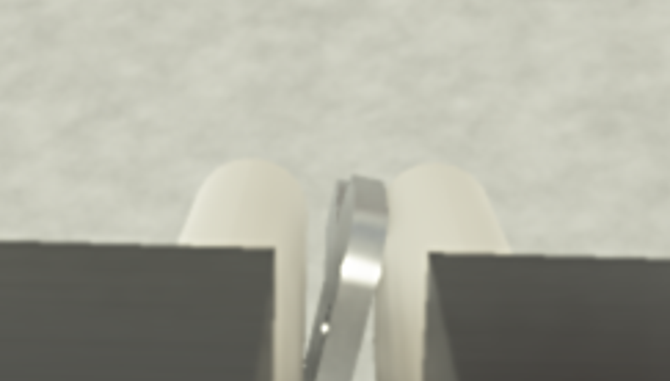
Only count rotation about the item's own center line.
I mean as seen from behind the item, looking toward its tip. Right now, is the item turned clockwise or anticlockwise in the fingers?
clockwise

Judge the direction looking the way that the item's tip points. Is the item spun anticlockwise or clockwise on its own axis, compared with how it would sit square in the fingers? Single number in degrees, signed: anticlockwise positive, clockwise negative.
-12

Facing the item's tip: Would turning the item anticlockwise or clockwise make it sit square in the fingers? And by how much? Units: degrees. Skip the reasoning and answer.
12° clockwise
